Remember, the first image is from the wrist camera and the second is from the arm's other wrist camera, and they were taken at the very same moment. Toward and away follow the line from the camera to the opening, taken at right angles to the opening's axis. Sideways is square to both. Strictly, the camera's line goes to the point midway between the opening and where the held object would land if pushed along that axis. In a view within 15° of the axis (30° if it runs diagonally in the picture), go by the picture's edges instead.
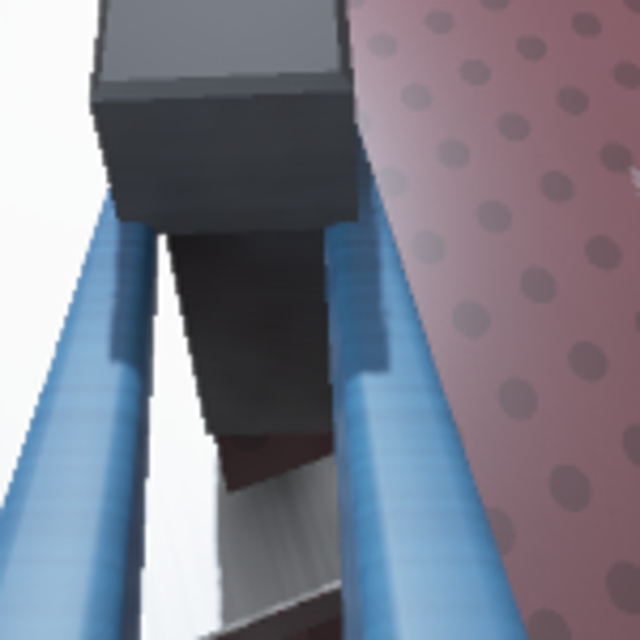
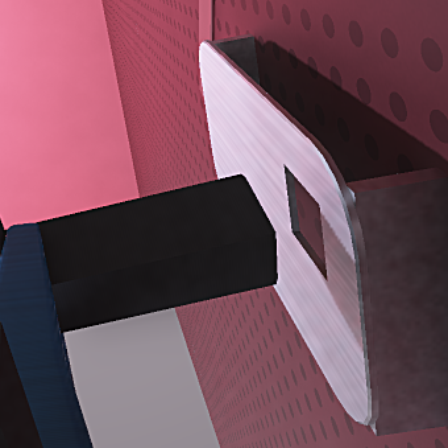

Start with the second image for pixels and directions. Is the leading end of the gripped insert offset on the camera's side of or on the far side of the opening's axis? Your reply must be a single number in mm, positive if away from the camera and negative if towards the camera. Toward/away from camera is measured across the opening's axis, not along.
0.1
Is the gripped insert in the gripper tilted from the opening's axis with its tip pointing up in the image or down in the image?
Up
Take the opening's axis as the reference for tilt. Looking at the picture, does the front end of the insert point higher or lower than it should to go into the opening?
higher
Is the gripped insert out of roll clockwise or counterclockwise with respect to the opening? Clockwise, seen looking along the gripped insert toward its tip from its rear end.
Clockwise
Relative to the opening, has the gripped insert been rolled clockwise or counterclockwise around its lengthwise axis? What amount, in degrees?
Clockwise, 18°
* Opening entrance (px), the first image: (271, 400)
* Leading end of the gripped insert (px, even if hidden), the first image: (268, 366)
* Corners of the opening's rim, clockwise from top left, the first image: (191, 356), (309, 315), (356, 446), (228, 494)
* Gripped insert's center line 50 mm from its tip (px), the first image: (237, 111)
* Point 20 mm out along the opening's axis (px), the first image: (267, 310)
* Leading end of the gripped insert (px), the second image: (261, 227)
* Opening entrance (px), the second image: (304, 219)
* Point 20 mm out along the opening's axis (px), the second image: (195, 238)
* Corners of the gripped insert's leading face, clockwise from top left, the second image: (245, 177), (276, 232), (277, 278), (249, 222)
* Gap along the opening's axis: 7.8 mm
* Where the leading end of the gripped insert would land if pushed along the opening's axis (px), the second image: (304, 219)
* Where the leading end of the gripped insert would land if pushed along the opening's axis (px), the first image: (270, 399)
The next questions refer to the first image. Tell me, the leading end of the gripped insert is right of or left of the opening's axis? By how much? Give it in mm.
Left, 0.1 mm
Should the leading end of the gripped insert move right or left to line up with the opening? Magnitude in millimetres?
Right, 0.1 mm
